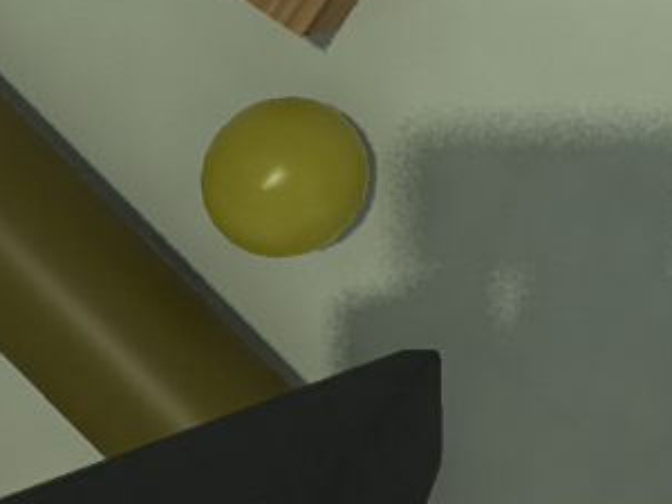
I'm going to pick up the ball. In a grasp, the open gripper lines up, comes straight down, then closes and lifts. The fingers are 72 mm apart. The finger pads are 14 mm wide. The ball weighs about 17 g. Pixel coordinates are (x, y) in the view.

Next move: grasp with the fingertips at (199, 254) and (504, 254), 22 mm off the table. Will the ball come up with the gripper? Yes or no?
No
